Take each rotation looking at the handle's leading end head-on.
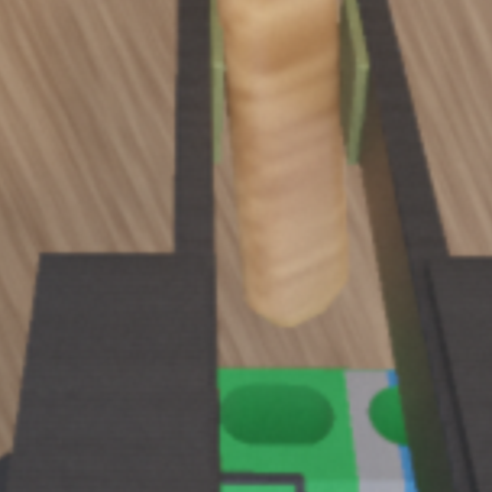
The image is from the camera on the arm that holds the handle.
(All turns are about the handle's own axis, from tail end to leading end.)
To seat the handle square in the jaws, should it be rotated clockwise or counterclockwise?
counterclockwise
